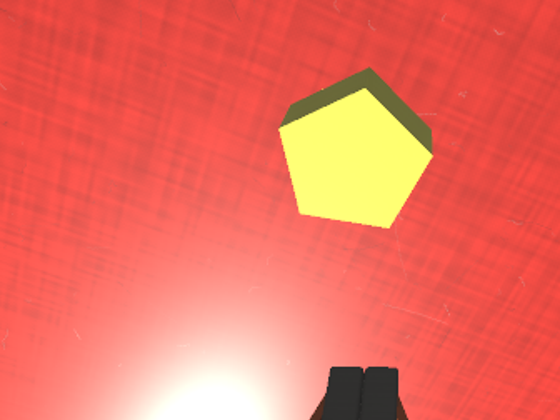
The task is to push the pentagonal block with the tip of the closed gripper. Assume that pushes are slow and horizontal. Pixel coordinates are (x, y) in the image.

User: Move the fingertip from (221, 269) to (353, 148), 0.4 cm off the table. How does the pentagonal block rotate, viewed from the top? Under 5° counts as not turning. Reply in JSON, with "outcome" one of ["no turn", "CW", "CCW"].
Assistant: {"outcome": "no turn"}
